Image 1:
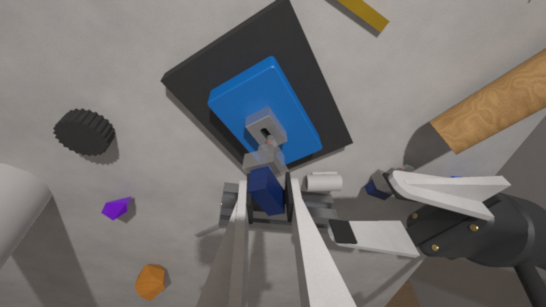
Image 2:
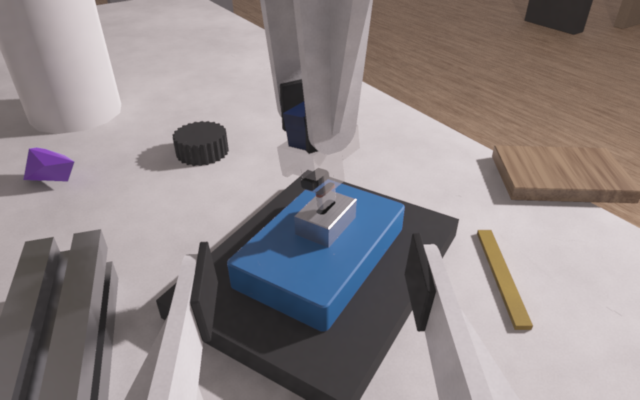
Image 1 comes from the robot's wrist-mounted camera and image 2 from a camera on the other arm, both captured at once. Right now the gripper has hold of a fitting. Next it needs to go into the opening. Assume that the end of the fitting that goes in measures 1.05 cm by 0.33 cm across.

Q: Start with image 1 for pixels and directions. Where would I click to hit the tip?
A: (272, 140)

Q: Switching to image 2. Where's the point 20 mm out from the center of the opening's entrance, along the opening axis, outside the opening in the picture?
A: (326, 168)

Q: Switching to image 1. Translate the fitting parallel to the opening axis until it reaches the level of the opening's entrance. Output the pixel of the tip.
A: (272, 136)

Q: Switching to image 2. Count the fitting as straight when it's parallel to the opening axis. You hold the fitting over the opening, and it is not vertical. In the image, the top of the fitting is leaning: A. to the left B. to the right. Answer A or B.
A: A

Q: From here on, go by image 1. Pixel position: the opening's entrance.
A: (266, 134)

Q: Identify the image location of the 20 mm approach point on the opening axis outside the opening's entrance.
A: (268, 156)

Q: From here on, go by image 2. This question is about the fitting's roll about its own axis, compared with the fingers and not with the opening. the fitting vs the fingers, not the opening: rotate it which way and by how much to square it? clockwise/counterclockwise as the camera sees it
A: clockwise, 24°

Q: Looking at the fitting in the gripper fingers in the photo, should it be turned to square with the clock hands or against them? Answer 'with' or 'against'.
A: with

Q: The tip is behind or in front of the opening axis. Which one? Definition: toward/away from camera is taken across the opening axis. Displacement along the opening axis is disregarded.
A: In front

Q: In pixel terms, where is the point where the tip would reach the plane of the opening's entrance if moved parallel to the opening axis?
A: (327, 211)

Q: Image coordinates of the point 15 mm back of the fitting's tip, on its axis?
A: (323, 172)

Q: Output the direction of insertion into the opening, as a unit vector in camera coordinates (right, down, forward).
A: [0.01, 0.81, 0.59]

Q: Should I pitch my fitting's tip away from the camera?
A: Yes.

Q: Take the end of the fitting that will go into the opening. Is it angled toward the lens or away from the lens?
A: Toward the lens

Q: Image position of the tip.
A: (327, 203)

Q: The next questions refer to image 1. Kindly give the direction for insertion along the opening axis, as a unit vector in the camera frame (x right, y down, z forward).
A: [-0.05, -0.69, 0.72]

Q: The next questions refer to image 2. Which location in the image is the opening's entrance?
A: (326, 207)
